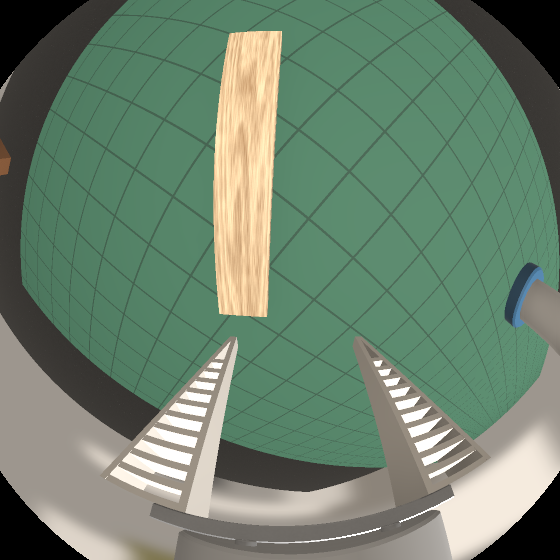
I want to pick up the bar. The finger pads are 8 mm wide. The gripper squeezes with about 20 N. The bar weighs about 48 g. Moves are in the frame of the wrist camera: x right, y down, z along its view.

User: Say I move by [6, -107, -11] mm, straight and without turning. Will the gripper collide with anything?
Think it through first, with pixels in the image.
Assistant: Path of the gripper's tip: [296, 343] to [306, 160]
Height above the table: 37 mm to 5 mm
After 84 mm, a finger hits the bar at [242, 190].
Answer: Yes.

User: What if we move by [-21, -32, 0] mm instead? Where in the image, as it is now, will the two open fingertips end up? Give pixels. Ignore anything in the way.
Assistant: [201, 287] and [320, 289]

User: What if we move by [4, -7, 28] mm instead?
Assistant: [249, 321] and [345, 321]

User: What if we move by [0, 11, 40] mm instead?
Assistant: [247, 341] and [336, 341]

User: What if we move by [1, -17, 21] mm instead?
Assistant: [243, 309] and [345, 310]

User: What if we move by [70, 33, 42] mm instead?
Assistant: [333, 364] and [405, 356]
